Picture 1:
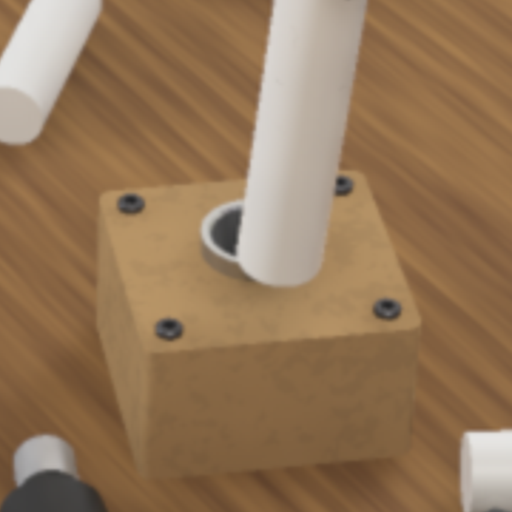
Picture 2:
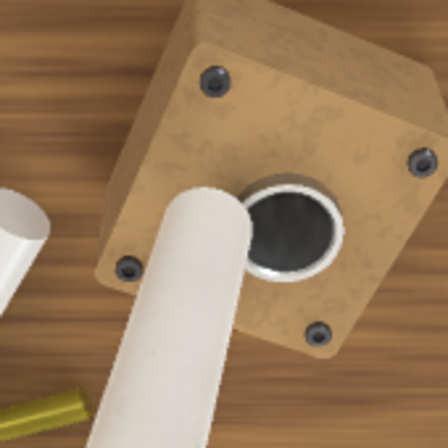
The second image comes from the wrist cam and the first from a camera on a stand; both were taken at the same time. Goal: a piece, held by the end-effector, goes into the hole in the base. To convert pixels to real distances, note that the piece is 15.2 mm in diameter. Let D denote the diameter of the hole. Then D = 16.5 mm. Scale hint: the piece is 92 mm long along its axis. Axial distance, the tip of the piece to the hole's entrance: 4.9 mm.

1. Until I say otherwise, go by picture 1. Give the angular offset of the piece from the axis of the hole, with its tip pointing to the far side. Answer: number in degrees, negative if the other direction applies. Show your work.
Tip at (279, 256)
50 mm back along its center line: (313, 46)
If it were straight, that would be at (292, 22)
The difference has a component of 20.4 px to the near side
At about 3.21 px/mm, that's 20.4 / 3.21 = 6.4 mm
Its tail end leans asin(6.4 / 50) = 7° that way, so its tip points to the far side
Answer: 7
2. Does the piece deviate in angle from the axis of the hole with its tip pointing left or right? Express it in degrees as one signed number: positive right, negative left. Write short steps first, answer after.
Tip at (279, 256)
50 mm back along its center line: (313, 46)
If it were straight, that would be at (292, 22)
The difference has a component of 21.6 px right
At about 5.89 px/mm, that's 21.6 / 5.89 = 3.7 mm
Its tail end leans asin(3.7 / 50) = 4° that way, so its tip points left
Answer: -4
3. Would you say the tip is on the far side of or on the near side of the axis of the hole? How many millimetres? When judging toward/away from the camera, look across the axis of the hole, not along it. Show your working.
Picture 1: tip at (279, 256), hole at (255, 231)
Picture 2: tip at (207, 227), hole at (286, 235)
Let g be the gap along the axis, d the offset away from picture 1's camera, and s the offset to the right in picture 1
s ≈ 4.5 mm
In picture 1 it looks -4.3 mm out along the axis: 0.81 g + 0.59 d = -4.3
In picture 2 it looks -13.0 mm across the axis (right is positive): 0.72 d - 0.7 s = -13.0
Solving: g = 4.7 mm, d = -13.7 mm
Answer: near side, 13.7 mm
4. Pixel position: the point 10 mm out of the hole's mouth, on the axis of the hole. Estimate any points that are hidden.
(258, 187)
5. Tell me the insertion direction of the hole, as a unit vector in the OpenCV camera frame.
[0.01, 0.81, 0.59]
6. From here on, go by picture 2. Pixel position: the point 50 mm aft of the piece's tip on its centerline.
(155, 415)
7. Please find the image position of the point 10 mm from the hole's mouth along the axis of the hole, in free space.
(289, 267)
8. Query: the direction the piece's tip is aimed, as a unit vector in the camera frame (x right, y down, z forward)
[0.16, -0.61, 0.78]
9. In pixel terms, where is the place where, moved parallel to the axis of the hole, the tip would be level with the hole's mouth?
(207, 212)
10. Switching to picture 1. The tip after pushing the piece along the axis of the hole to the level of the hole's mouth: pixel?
(278, 278)
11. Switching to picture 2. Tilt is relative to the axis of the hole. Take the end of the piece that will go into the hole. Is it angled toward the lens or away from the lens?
Away from the lens
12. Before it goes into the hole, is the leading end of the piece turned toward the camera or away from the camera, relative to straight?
away
